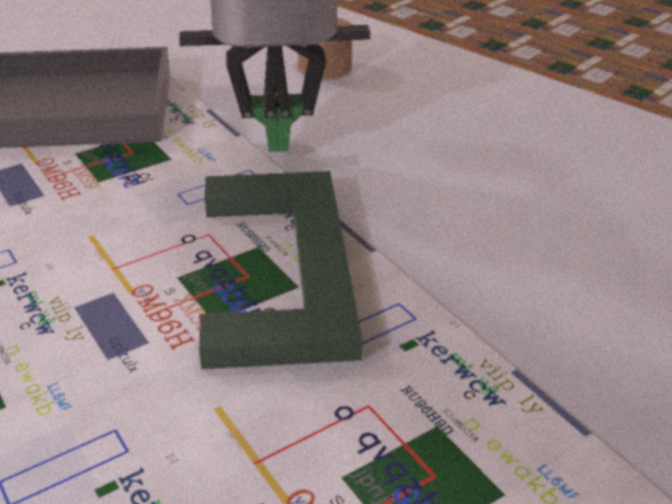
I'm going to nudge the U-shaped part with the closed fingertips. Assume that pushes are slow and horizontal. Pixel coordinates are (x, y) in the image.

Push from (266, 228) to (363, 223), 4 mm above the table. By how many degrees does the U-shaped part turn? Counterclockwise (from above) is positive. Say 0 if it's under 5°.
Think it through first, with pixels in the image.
In the image, it goes mostly right.
The center of mass is at (293, 256).
The push's line passes above the center of mass.
Pushing right, above the center of mass, turns it clockwise.
Answer: -27
